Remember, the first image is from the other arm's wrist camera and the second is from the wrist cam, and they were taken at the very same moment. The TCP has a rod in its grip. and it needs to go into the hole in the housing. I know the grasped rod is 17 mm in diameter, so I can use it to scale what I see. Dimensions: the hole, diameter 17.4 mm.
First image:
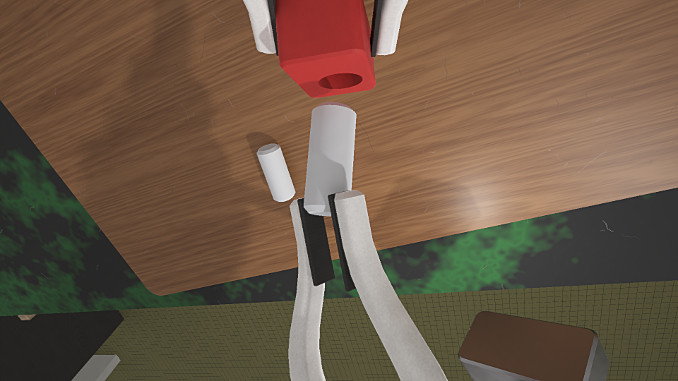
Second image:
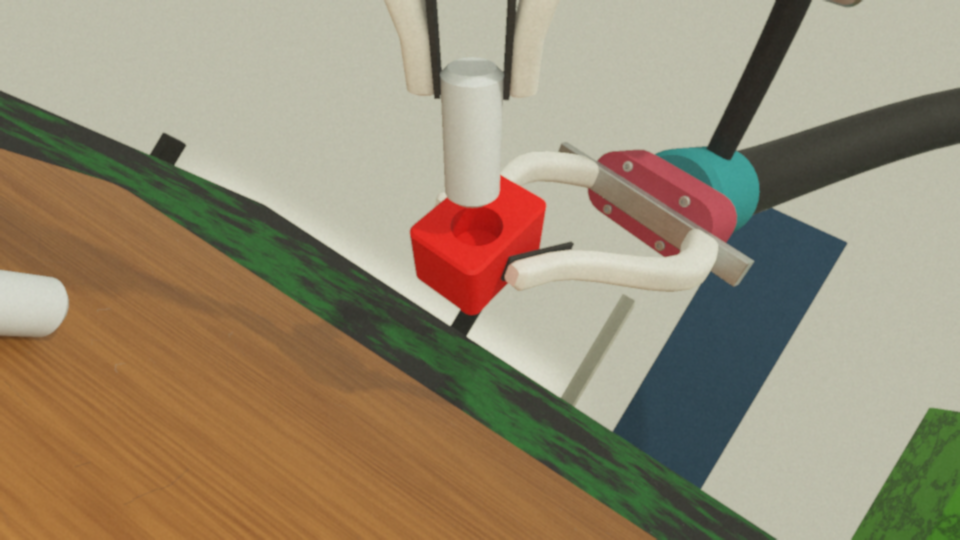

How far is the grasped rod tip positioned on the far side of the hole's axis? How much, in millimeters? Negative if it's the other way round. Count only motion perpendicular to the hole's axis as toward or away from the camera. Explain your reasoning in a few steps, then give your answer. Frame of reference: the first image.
The first image: tip at (334, 109), hole at (340, 81)
The second image: tip at (472, 195), hole at (476, 225)
Let g be the gap along the axis, d the offset away from the first image's camera, and s the offset to the right in the first image
s ≈ -3.2 mm
In the first image it looks 10.0 mm out along the axis: 0.94 g + 0.33 d = 10.0
In the second image it looks -1.6 mm across the axis (right is positive): -0.76 d + 0.64 s = -1.6
Solving: g = 10.8 mm, d = -0.6 mm
Answer: -0.6
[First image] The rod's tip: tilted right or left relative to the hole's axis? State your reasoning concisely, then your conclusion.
Tip at (334, 109)
30 mm back along its center line: (328, 185)
If it were straight, that would be at (341, 186)
The difference has a component of 12.4 px left
At about 2.66 px/mm, that's 12.4 / 2.66 = 4.7 mm
Its tail end leans asin(4.7 / 30) = 9° that way, so its tip points right
Answer: right
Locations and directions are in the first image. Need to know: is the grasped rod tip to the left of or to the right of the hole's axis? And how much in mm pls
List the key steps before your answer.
Tip at (334, 109), hole at (340, 81)
Gap along the axis ≈ 10.8 mm
Pushed straight in, it lands at (332, 81)
Its miss has a component of 8.4 px left
Scale that way ≈ 2.58 px/mm
Offset = 8.4 / 2.58 = 3.3 mm
Answer: left, 3.3 mm
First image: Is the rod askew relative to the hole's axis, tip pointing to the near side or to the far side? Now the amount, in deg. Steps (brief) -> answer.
If it were straight, the rod would be seen about 75° from end-on
It's seen about 67° from end-on
Its tail end leans 75 - 67 = 8° to the near side, so its tip points to the far side
Answer: far side, 8°
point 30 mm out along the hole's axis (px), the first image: (347, 158)
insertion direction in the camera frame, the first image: [-0.09, -0.99, 0.05]
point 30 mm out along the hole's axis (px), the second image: (477, 155)
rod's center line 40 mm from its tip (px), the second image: (472, 69)
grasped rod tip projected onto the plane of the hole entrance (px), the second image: (472, 218)
